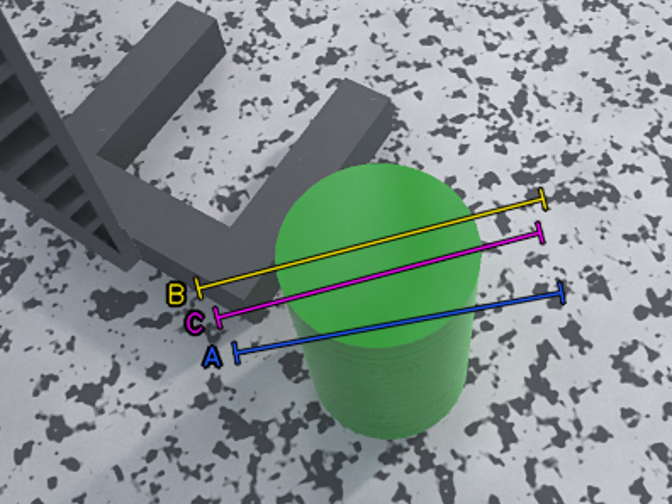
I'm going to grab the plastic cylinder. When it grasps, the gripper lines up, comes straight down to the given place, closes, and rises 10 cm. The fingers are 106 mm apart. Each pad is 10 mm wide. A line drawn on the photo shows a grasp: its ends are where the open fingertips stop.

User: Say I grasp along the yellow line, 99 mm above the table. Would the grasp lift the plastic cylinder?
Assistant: No.
